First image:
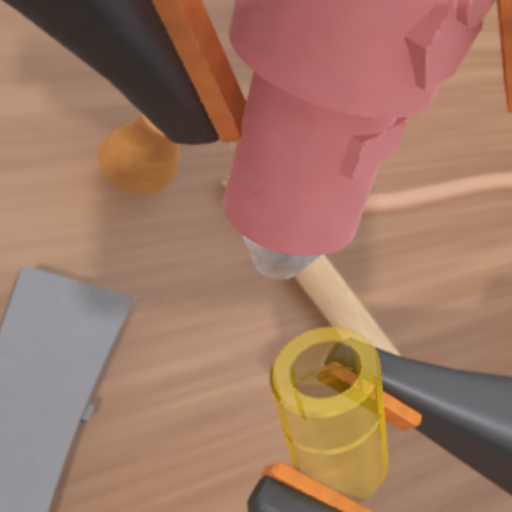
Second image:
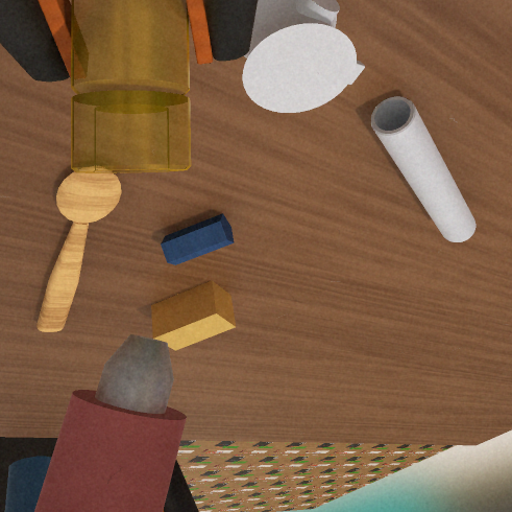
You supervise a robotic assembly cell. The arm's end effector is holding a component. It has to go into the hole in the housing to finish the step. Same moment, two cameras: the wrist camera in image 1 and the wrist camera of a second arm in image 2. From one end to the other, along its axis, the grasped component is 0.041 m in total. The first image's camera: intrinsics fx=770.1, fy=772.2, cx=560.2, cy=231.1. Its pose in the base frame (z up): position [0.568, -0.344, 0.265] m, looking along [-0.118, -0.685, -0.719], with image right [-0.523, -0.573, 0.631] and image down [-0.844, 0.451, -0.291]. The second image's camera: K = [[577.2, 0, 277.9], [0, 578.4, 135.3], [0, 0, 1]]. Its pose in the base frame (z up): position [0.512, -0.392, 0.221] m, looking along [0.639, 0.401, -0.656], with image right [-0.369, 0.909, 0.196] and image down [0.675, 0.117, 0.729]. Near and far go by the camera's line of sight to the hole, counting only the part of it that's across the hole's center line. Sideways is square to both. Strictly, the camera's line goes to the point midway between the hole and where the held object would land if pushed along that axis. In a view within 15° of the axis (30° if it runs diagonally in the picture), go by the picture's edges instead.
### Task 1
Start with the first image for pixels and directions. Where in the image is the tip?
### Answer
[276, 265]
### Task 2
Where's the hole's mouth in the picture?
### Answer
[325, 368]
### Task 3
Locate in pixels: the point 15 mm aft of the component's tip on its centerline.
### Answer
[314, 137]
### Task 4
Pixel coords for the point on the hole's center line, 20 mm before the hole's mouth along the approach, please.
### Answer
[304, 249]
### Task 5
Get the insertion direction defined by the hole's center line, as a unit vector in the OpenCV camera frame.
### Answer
[-0.12, 0.69, 0.71]
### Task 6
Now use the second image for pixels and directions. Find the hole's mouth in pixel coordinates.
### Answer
[132, 171]
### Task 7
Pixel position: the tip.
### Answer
[149, 338]
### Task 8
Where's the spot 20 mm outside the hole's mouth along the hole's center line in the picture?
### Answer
[134, 368]
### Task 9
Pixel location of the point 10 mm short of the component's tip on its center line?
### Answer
[119, 441]
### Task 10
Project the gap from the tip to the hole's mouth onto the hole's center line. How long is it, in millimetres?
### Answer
17.7 mm
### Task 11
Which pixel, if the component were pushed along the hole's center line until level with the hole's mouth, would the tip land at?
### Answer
[147, 171]
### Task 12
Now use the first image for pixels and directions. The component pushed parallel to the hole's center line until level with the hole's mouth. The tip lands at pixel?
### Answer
[299, 369]
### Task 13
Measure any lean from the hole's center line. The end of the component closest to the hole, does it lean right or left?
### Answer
It leans left.
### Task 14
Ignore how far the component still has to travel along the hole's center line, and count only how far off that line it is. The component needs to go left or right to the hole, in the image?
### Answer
Right
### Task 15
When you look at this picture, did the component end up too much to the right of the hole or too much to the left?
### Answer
left
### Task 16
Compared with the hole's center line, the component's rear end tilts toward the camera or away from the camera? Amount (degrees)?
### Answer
away, 4.3°
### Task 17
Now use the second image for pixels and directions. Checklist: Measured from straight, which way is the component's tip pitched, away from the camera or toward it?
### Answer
The tip is pitched 11.4° away from the camera.
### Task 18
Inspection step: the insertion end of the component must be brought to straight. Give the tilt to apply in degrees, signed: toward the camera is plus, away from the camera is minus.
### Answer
11.4°
